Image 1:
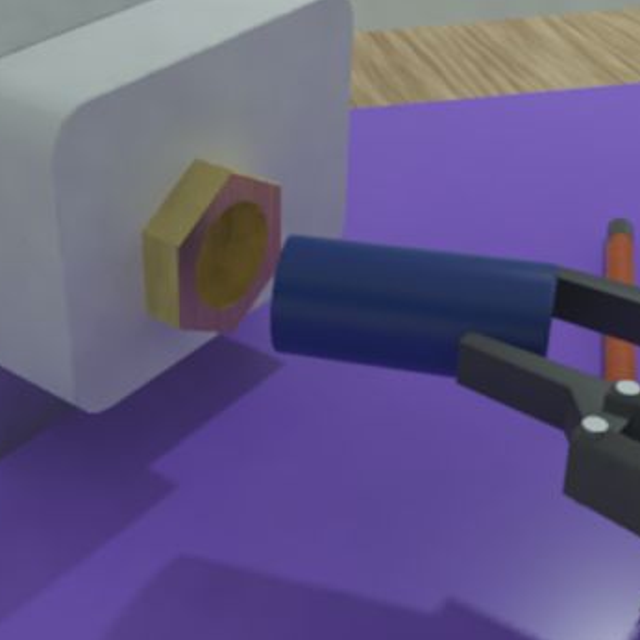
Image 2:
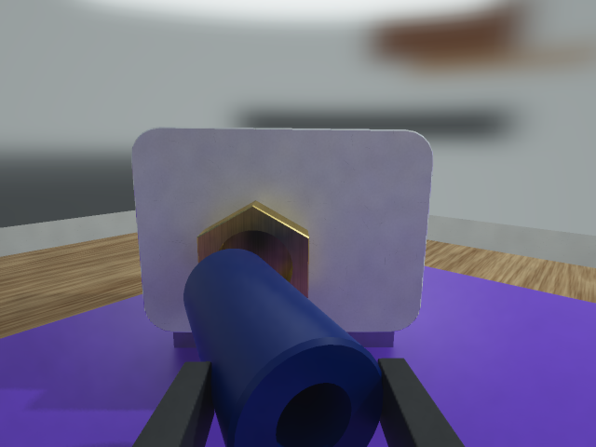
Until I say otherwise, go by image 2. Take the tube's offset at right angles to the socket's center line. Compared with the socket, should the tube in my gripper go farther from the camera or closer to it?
It should go closer to the camera.
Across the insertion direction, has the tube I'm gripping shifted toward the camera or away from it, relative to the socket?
It has shifted away from the camera.
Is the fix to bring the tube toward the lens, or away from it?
Toward the lens, 3 mm.
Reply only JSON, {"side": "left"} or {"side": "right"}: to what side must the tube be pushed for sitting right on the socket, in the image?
{"side": "right"}
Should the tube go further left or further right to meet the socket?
right
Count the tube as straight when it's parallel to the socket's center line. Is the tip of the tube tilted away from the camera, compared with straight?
Yes
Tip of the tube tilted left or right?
Left
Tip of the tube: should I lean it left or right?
Right.
